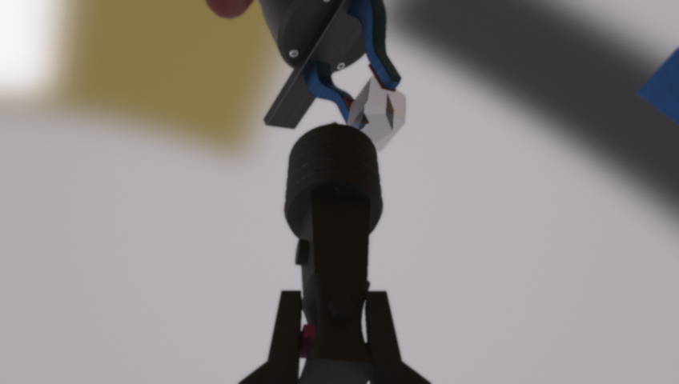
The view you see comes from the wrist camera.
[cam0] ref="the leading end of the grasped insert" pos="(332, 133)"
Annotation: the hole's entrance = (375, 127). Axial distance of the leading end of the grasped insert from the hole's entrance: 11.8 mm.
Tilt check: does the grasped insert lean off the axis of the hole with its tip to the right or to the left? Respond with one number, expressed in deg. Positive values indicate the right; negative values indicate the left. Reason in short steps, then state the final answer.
Tip at (332, 133)
50 mm back along its center line: (333, 222)
If it were straight, that would be at (313, 213)
The difference has a component of 21.1 px to the right
At about 2.98 px/mm, that's 21.1 / 2.98 = 7.1 mm
Its tail end leans asin(7.1 / 50) = 8° that way, so its tip points to the left
Answer: -8

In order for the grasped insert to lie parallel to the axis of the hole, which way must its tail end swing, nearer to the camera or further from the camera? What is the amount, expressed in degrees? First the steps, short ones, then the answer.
Tip at (332, 133)
50 mm back along its center line: (333, 222)
If it were straight, that would be at (313, 213)
The difference has a component of 6.7 px further from the camera
At about 2.16 px/mm, that's 6.7 / 2.16 = 3.1 mm
Its tail end leans asin(3.1 / 50) = 4° that way, so its tip points nearer to the camera
Answer: nearer, 4°

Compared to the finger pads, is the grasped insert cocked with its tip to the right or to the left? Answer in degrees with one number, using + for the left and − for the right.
0

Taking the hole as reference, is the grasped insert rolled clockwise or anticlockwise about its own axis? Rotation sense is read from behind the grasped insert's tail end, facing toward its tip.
anticlockwise

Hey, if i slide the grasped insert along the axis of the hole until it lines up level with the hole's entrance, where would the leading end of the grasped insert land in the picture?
(335, 118)

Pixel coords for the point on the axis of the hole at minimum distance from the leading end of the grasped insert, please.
(373, 142)

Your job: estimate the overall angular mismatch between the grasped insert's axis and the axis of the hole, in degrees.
9°
